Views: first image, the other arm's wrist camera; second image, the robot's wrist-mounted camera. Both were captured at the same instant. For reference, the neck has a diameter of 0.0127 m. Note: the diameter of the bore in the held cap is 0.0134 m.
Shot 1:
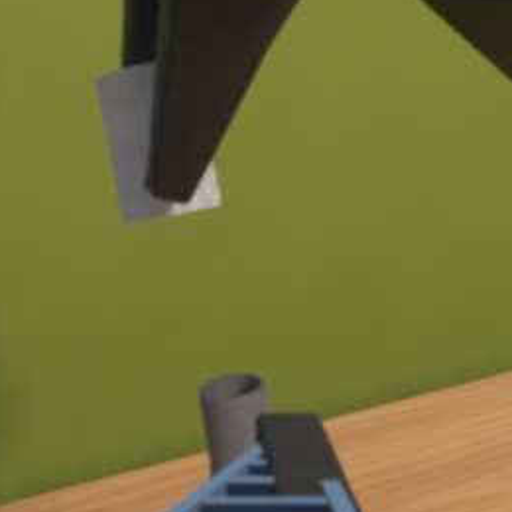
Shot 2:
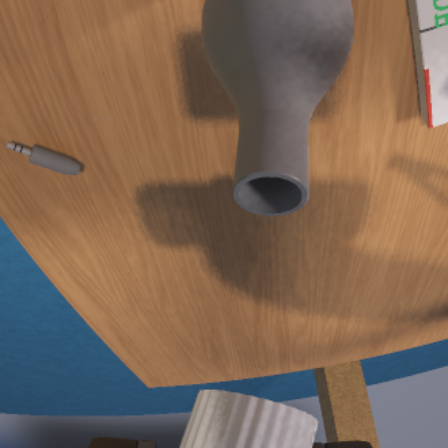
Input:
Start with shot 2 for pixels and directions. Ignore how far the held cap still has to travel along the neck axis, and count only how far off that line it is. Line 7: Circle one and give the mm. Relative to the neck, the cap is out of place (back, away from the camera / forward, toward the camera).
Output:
Back, away from the camera, 6 mm

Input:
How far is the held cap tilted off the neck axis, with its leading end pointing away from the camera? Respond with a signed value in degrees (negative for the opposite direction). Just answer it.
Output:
0

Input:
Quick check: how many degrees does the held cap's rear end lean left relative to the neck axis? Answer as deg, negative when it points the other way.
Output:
11

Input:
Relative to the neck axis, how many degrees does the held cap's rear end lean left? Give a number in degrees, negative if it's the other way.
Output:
11
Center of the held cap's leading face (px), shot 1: (172, 214)
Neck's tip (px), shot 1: (232, 386)
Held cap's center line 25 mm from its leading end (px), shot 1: (144, 71)
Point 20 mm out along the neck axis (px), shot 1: (216, 282)
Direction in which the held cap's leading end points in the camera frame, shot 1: [0.19, 0.98, 0.09]
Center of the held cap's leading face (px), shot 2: (257, 409)
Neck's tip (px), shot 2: (270, 196)
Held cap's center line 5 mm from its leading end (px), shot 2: (248, 441)
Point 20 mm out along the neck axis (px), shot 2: (264, 309)
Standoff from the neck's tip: 34 mm
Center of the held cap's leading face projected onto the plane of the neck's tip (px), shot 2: (269, 215)
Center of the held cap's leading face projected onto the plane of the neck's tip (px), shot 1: (201, 393)

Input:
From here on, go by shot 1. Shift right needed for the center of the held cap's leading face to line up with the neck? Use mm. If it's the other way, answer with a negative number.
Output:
6

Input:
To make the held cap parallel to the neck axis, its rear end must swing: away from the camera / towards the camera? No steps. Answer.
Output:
Towards
